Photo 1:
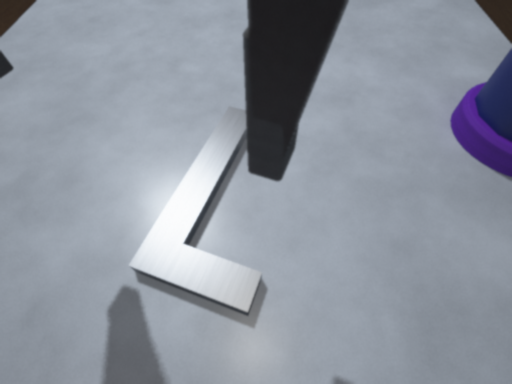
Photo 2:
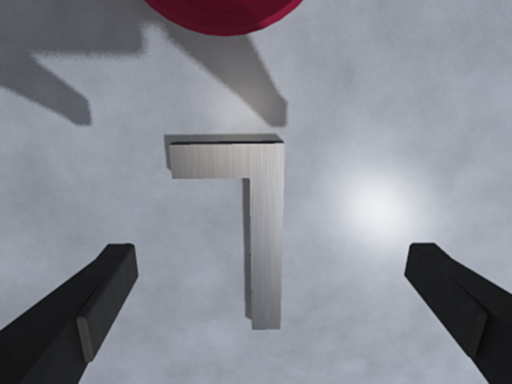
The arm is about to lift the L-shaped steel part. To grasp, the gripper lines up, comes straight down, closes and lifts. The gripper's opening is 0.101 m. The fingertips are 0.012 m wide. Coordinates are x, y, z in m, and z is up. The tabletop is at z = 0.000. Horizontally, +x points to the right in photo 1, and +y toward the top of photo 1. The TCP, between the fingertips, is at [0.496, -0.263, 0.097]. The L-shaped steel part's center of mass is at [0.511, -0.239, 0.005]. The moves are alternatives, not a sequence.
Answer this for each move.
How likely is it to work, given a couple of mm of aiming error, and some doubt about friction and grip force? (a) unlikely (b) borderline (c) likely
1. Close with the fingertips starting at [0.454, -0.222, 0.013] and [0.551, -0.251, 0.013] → a
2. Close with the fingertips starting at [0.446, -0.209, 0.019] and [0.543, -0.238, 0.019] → a
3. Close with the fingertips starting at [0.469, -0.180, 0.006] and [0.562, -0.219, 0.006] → c
